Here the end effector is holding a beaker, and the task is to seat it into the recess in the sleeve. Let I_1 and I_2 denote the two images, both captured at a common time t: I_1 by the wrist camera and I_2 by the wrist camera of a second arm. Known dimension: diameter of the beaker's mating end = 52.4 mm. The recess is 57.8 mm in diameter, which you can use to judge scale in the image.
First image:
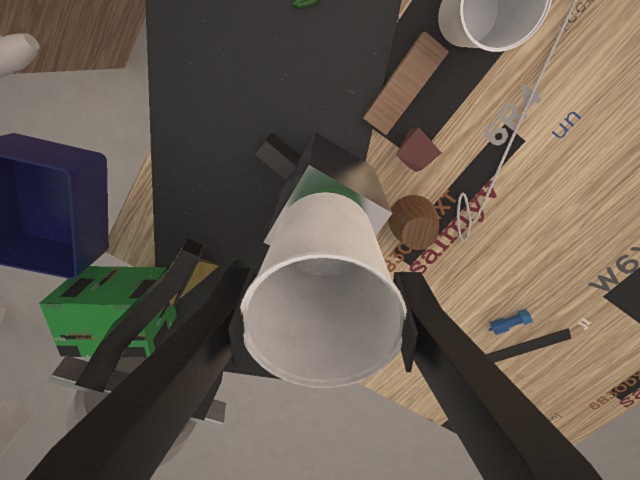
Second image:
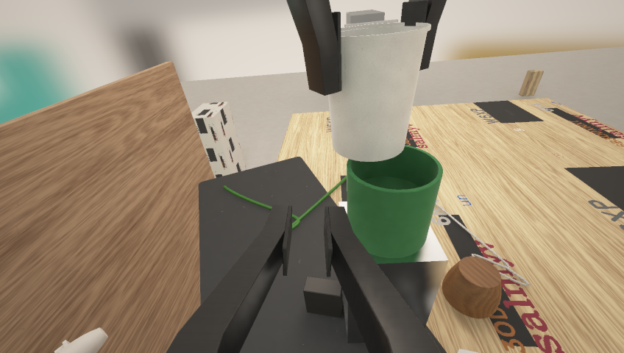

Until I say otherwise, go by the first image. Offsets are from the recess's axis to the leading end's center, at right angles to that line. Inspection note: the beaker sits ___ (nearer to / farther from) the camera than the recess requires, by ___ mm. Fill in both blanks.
Nearer to, 25.9 mm

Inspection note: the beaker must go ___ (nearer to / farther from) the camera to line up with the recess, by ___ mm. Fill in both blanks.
Farther from, 25.9 mm

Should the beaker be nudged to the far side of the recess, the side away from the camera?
Yes
